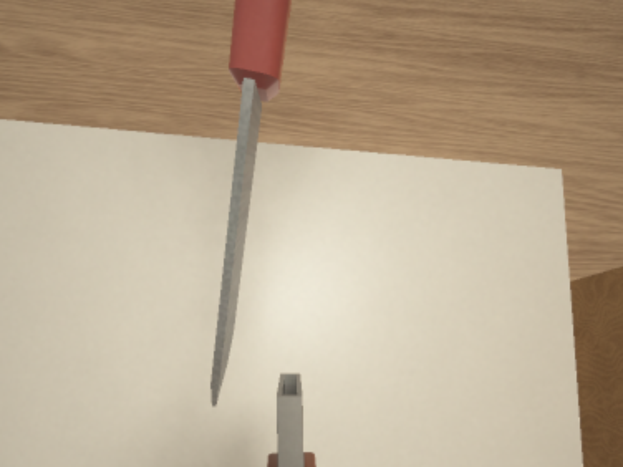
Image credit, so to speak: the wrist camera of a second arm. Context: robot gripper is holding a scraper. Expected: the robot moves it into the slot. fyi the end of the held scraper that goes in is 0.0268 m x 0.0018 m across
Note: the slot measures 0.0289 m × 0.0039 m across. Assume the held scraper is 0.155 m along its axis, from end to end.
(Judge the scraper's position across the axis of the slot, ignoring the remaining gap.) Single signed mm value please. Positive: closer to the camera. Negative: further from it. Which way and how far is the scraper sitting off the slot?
13.4
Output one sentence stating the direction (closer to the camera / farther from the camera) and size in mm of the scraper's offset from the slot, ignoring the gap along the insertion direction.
The scraper is 13.4 mm closer to the camera.
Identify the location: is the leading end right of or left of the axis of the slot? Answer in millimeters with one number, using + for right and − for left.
-19.0
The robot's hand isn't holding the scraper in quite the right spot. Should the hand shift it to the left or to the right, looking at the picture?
It should shift it to the right.
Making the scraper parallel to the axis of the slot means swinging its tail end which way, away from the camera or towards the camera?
Away
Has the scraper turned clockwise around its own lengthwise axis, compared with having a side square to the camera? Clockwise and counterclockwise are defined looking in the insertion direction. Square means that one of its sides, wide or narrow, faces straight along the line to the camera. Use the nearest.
Yes
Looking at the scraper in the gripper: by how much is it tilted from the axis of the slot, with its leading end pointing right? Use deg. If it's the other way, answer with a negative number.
-9
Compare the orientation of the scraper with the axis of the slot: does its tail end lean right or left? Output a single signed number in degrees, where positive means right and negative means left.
+9
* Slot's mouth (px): (289, 383)
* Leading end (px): (220, 383)
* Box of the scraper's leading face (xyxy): [211, 364, 227, 407]
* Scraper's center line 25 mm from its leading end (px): (231, 291)
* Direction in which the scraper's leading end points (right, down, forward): [-0.17, 0.92, 0.35]
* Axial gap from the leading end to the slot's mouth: 3.5 mm
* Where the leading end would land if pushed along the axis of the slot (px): (220, 397)
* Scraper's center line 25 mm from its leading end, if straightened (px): (217, 285)
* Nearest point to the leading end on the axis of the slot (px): (289, 371)
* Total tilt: 22°
